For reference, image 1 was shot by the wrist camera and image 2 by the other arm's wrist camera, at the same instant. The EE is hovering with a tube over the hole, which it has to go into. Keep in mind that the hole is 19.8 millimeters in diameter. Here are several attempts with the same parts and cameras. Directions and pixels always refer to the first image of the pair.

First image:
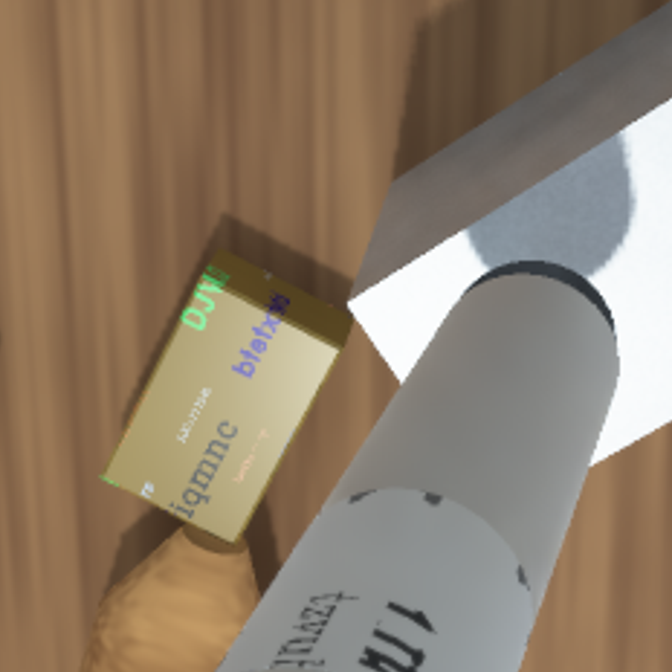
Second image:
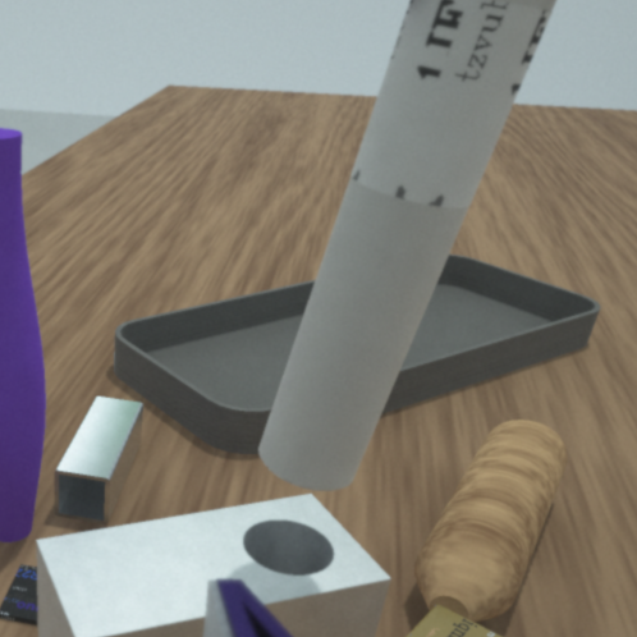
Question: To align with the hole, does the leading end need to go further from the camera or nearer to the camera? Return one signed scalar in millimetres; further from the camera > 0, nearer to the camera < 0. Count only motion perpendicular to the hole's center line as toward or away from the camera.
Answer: +6
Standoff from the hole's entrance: 25 mm

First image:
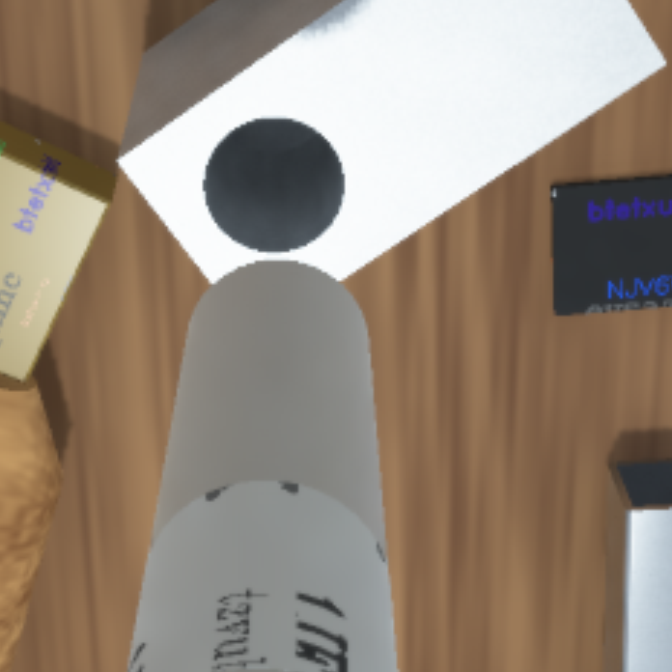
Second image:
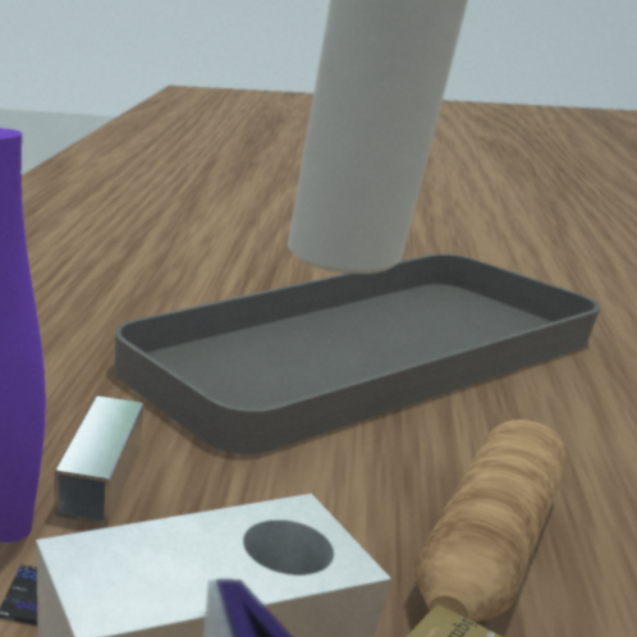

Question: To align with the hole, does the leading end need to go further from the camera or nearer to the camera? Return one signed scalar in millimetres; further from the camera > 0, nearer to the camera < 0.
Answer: +4
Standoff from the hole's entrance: 67 mm

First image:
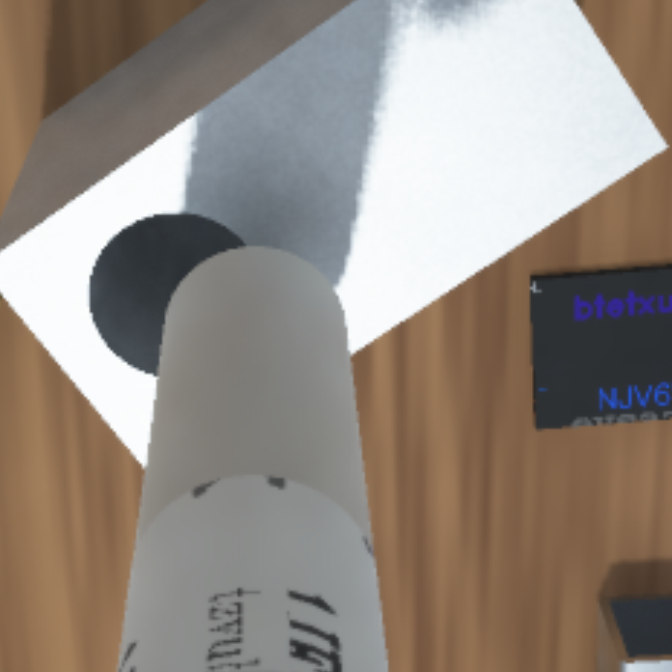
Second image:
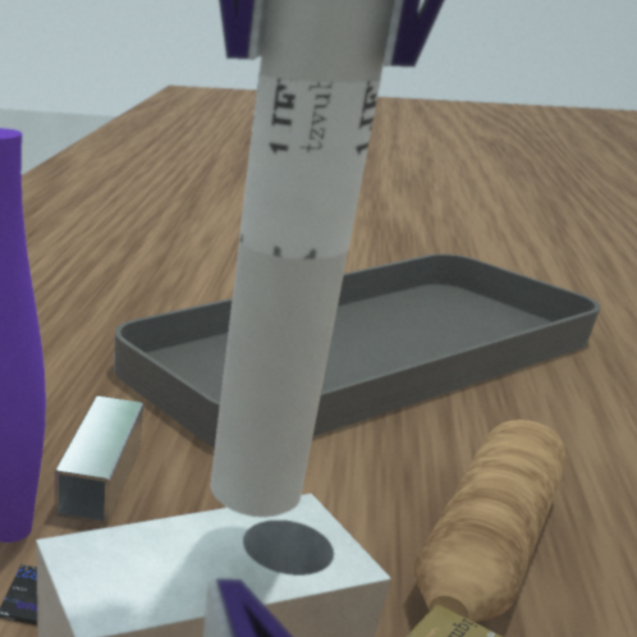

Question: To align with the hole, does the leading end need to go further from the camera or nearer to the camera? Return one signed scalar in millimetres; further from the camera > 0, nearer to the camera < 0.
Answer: +2
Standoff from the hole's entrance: 13 mm

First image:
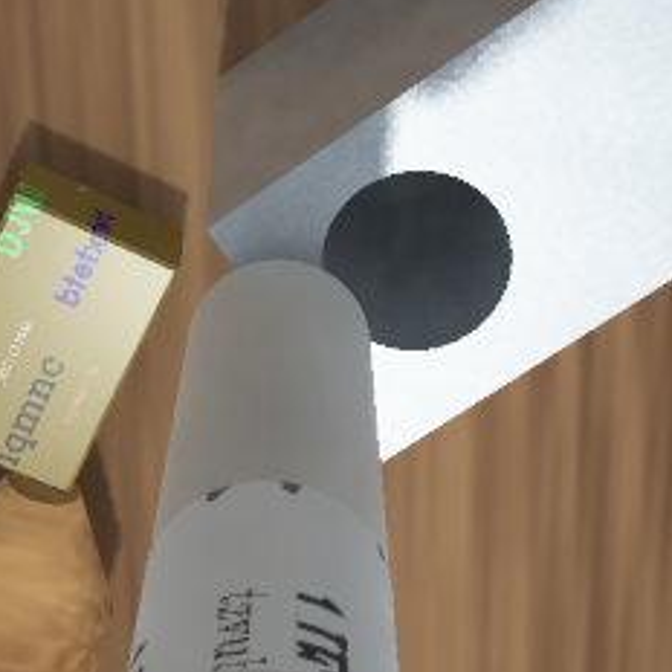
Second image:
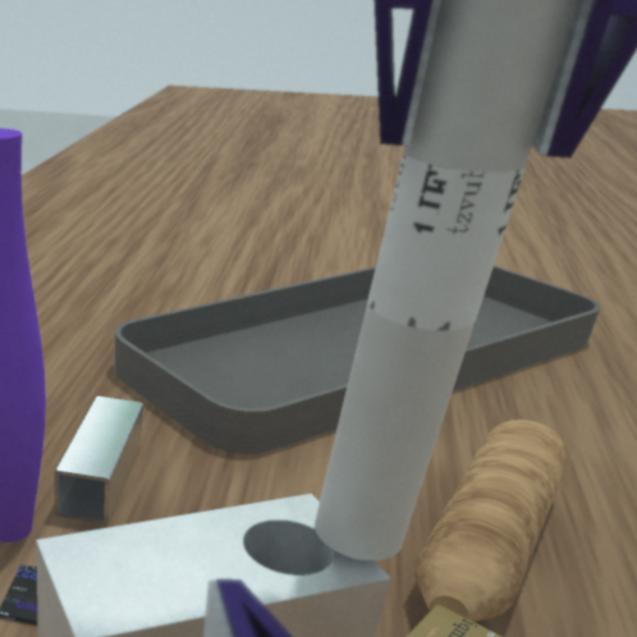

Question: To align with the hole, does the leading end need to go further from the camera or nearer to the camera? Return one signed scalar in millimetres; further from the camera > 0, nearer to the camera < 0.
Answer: -7
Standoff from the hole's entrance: 0 mm
